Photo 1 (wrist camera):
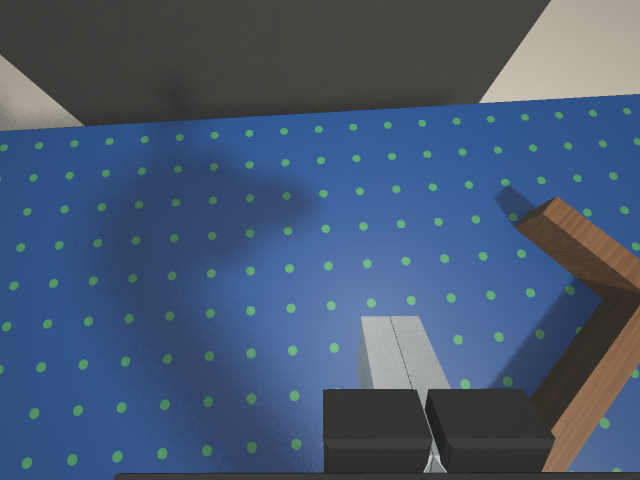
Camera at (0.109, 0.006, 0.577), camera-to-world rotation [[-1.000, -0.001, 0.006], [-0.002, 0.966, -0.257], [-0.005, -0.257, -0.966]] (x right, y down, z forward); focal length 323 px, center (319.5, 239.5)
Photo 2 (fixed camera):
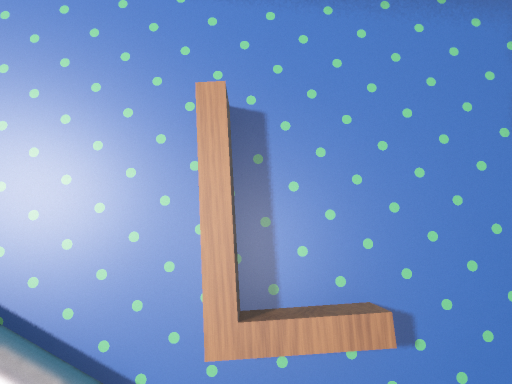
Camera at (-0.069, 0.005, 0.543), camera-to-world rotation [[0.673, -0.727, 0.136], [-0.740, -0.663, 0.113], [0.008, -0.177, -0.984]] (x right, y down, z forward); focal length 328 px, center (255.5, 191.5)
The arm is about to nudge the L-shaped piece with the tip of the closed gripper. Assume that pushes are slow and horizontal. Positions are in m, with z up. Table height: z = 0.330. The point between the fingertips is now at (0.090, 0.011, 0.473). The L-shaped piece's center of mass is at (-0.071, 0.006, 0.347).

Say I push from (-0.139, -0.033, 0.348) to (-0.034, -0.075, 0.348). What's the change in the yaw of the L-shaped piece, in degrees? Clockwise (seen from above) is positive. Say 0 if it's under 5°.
-55
